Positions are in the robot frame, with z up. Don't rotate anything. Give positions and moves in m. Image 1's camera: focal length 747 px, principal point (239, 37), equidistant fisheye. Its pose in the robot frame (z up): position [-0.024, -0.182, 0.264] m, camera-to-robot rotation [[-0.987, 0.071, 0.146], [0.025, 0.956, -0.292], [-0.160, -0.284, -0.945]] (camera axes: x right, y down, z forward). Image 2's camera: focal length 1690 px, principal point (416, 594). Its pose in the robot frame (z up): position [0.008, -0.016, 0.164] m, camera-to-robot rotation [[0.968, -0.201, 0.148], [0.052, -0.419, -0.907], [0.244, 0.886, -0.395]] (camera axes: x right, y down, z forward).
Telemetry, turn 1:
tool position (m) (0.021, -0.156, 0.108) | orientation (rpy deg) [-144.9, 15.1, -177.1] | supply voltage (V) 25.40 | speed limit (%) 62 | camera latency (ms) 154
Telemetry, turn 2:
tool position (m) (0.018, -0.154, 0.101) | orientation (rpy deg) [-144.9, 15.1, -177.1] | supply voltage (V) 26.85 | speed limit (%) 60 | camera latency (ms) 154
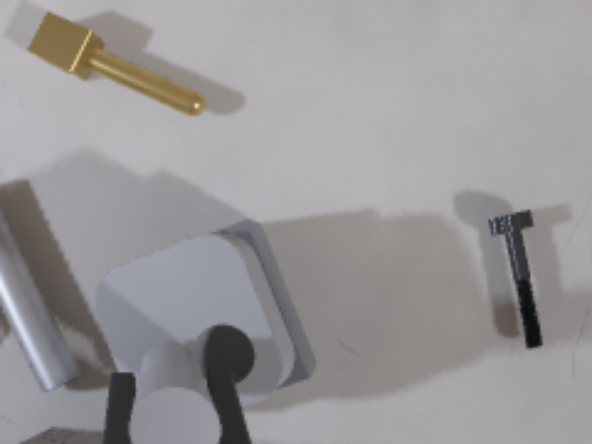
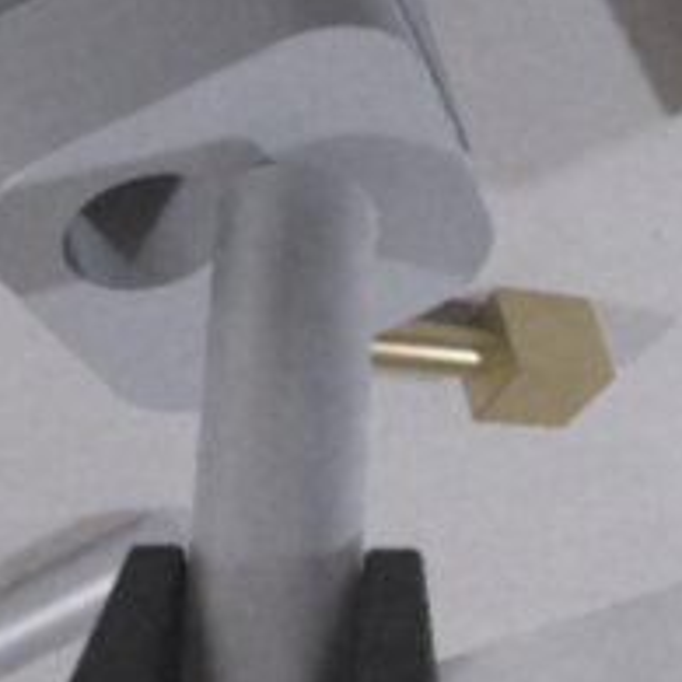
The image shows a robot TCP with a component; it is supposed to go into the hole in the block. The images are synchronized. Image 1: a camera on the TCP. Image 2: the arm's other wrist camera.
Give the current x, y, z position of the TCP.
(0.018, -0.154, 0.101)
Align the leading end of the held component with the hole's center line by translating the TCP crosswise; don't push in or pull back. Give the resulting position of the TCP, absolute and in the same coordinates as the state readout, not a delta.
(0.004, -0.158, 0.102)
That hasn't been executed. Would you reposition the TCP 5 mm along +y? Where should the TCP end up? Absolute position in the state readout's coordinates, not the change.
(0.018, -0.149, 0.101)
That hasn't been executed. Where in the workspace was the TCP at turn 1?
(0.021, -0.156, 0.108)
